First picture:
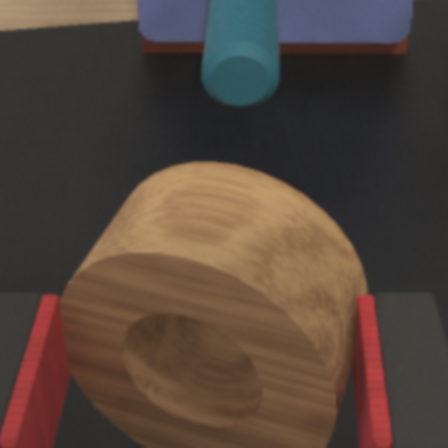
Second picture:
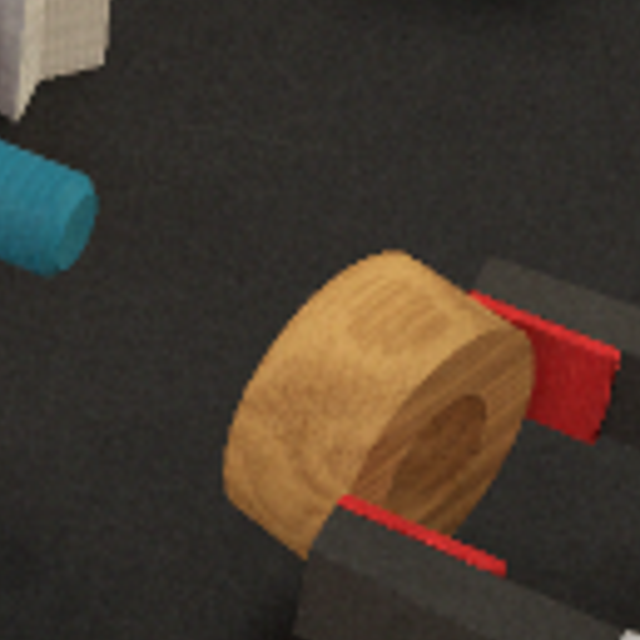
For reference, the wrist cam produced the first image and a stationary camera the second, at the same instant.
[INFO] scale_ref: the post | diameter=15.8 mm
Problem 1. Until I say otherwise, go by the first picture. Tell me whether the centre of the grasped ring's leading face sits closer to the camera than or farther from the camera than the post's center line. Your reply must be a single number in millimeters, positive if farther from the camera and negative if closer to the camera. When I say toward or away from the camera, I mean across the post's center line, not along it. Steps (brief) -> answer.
The first picture: leading end at (238, 270), post at (240, 81)
The second picture: leading end at (326, 383), post at (77, 231)
Let g be the gap along the axis, d the offset away from the first picture's camera, and s the offset to the right in the first picture
s ≈ 1.5 mm
In the first picture it looks 30.5 mm out along the axis: 0.56 g + 0.83 d - 0.01 s = 30.5
In the second picture it looks 40.9 mm out along the axis: 0.95 g + 0.21 d + 0.24 s = 40.9
Solving: g = 40.6 mm, d = 9.4 mm
Answer: +9.4
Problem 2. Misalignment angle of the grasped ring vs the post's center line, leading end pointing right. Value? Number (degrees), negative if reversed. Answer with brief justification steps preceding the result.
Leading end at (238, 270)
20 mm back along its center line: (191, 369)
If it were straight, that would be at (233, 376)
The difference has a component of 42.7 px left
At about 7.02 px/mm, that's 42.7 / 7.02 = 6.1 mm
Its tail end leans asin(6.1 / 20) = 18° that way, so its leading end points right
Answer: +18
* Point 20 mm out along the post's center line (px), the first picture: (236, 143)
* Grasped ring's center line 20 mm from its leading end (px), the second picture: (434, 460)
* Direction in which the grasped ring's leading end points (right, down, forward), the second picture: [-0.71, -0.45, 0.54]
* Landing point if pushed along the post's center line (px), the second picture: (75, 277)
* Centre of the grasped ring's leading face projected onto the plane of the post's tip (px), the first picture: (245, 120)
